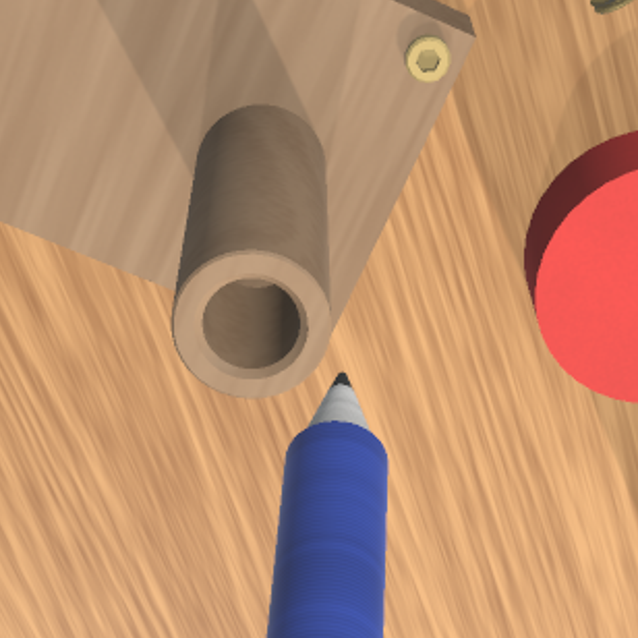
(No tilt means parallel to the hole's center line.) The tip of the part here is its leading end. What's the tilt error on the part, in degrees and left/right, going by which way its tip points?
3° right
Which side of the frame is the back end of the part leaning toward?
Left
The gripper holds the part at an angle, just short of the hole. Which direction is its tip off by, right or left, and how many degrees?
Right, 3 degrees
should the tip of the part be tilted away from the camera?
yes
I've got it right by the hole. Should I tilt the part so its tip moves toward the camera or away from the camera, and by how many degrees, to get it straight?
Tip away from the camera, 8°
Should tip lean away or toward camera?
away
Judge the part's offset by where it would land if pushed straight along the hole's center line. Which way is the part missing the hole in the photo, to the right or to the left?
It's missing it to the right.
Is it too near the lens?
No
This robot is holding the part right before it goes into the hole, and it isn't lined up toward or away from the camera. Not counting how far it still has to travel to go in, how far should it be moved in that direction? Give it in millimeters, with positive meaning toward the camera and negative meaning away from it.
+2.3 mm
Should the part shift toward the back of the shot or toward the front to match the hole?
Toward the front
